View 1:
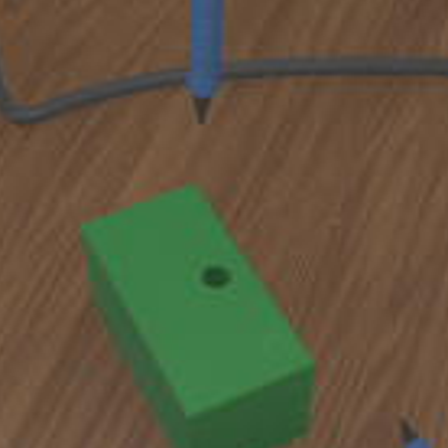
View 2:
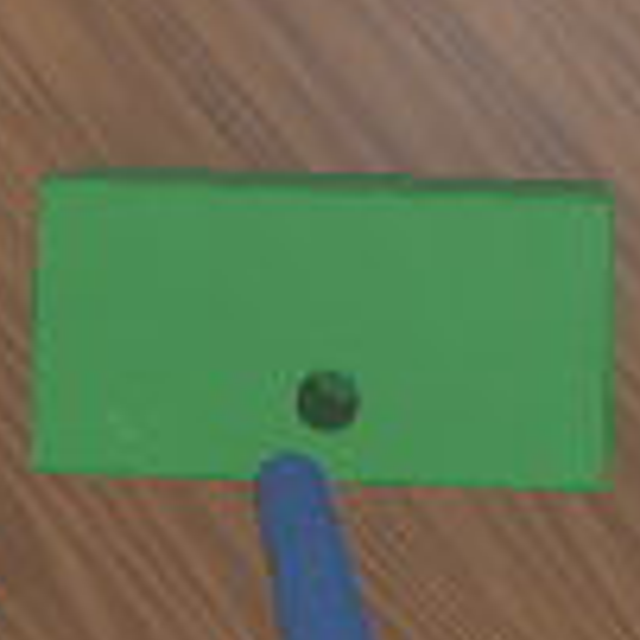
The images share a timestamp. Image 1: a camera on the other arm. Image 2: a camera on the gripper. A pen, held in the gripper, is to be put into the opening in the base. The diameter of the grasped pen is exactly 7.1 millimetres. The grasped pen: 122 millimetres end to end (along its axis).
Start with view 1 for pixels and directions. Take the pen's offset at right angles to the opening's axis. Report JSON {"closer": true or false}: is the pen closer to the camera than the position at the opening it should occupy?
{"closer": true}
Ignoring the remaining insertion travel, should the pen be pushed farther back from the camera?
Yes.
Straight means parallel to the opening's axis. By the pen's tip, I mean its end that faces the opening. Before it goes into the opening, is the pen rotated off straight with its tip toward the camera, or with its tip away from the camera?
It's rotated with its tip toward the camera.
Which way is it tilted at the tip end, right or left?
left
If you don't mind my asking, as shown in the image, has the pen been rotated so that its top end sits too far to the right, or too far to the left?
Its top end sits 4° too far to the right.
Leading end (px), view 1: (200,125)
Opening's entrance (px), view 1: (216,275)
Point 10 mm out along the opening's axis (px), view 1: (215,251)
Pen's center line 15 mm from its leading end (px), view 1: (203,64)
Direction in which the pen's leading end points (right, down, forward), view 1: [-0.07, 0.76, 0.64]
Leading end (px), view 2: (281,455)
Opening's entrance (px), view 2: (327,401)
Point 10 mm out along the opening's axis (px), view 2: (321,415)
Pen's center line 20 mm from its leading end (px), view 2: (299,531)
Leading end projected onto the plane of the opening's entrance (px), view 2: (324,373)
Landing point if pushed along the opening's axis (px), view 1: (205,281)
